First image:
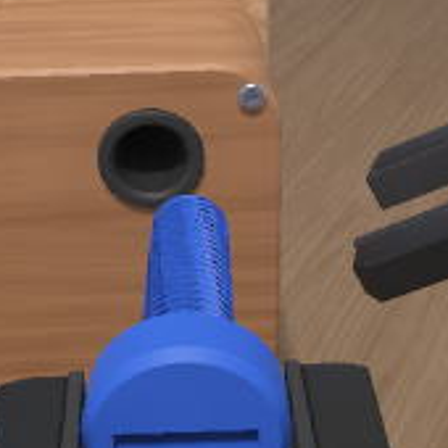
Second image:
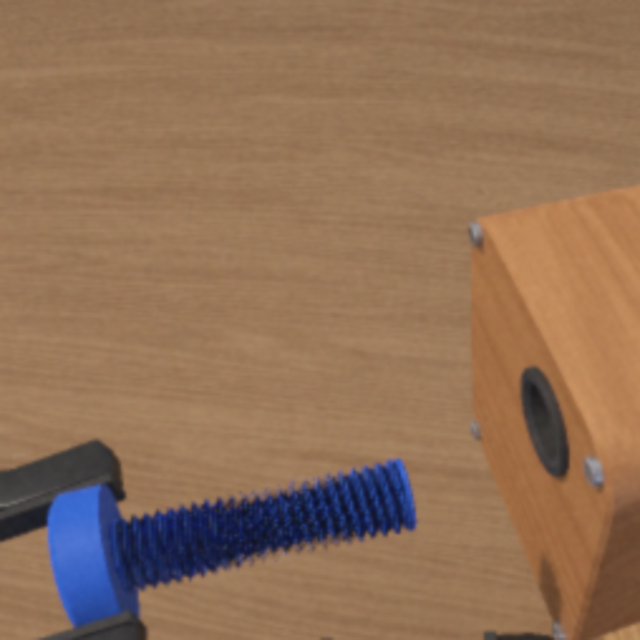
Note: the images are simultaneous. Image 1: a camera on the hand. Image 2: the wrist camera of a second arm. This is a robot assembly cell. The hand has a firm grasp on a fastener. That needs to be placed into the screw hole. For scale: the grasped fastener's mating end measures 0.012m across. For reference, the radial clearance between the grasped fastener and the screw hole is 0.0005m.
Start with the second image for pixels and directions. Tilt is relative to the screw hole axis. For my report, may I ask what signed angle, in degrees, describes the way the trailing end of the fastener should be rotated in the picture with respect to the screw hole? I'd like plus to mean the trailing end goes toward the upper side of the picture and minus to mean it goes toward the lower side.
-3.8°

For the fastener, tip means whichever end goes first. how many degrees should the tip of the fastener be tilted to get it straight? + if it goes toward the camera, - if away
+2.7°

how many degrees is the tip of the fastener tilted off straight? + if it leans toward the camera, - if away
-2.7°

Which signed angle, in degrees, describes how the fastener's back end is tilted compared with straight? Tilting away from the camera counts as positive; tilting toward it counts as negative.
-2.7°

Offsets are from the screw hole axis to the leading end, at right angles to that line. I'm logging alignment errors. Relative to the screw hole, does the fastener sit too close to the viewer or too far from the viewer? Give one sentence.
It sits too close to the viewer.

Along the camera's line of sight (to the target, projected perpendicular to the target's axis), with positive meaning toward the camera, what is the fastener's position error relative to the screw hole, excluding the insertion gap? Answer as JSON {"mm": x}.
{"mm": 3.2}

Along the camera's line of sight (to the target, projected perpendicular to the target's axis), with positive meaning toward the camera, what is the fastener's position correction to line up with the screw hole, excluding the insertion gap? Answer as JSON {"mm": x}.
{"mm": -3.2}

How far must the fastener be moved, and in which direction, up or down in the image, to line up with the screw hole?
5.0 mm up

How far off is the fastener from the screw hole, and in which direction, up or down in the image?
5.0 mm down

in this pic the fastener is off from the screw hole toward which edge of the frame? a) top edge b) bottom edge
b
